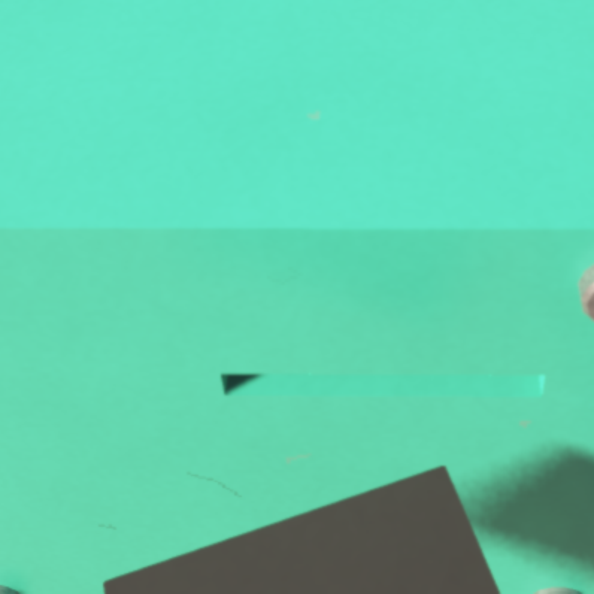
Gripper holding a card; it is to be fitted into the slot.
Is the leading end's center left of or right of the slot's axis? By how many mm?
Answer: left, 6.7 mm
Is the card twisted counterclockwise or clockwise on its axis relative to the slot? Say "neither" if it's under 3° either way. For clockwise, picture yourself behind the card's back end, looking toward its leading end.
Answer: neither
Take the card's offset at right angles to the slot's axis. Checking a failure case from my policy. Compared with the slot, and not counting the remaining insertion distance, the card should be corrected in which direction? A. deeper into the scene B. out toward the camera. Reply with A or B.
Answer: B
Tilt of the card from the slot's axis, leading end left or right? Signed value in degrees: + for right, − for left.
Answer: -20
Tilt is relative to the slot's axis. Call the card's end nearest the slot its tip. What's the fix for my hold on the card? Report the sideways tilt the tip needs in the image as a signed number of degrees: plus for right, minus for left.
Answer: 20°
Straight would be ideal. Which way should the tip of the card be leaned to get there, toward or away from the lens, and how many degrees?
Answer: Toward the lens, 2°
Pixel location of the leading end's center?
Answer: [282, 526]
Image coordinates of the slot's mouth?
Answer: [382, 385]
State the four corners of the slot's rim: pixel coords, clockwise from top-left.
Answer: [220, 373], [544, 375], [541, 396], [224, 395]
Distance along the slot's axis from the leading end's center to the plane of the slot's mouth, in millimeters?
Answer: 11.0 mm
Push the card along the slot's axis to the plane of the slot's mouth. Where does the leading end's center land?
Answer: [295, 387]
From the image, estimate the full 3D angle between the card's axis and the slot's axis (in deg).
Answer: 20°
